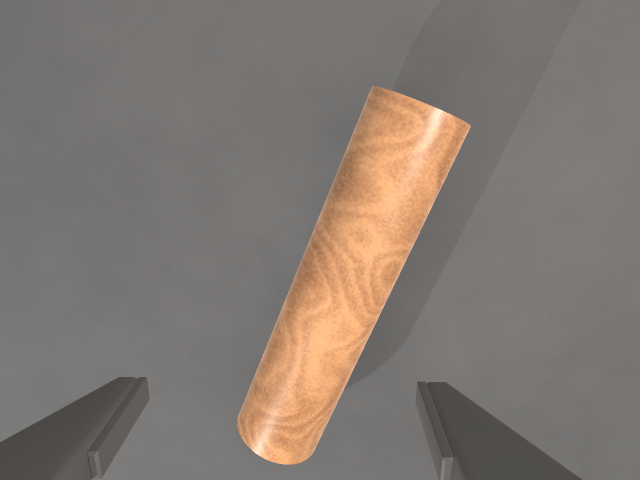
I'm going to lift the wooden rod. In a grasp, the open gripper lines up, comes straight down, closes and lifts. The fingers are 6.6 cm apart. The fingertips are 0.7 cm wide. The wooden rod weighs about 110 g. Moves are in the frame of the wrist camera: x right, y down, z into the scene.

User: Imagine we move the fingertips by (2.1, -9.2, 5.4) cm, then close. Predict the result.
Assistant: A finger catches its edge, and pushes it aside.
